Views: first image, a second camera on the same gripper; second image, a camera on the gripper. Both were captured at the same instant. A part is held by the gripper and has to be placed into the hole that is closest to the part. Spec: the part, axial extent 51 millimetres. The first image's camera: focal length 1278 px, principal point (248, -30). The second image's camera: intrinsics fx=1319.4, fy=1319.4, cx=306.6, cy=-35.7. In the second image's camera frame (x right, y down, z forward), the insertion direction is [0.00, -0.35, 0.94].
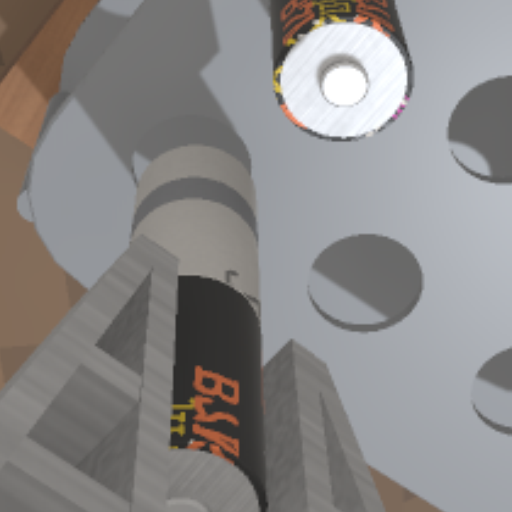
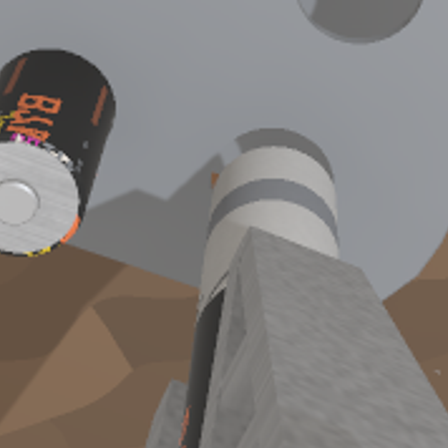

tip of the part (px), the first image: (196, 196)
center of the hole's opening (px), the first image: (191, 168)
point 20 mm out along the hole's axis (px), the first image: (184, 260)
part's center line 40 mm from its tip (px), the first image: (185, 428)
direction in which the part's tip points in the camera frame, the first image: [-0.01, -0.36, 0.93]
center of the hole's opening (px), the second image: (271, 182)
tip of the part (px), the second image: (274, 200)
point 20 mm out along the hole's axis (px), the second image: (267, 278)
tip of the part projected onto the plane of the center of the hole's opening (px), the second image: (275, 176)
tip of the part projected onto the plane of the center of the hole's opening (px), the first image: (198, 173)

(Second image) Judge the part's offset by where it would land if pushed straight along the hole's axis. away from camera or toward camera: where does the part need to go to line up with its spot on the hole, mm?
away from camera, 0.9 mm

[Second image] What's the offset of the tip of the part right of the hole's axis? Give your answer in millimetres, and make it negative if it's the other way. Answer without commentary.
0.4

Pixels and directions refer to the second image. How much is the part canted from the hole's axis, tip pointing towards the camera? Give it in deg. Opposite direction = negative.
-1
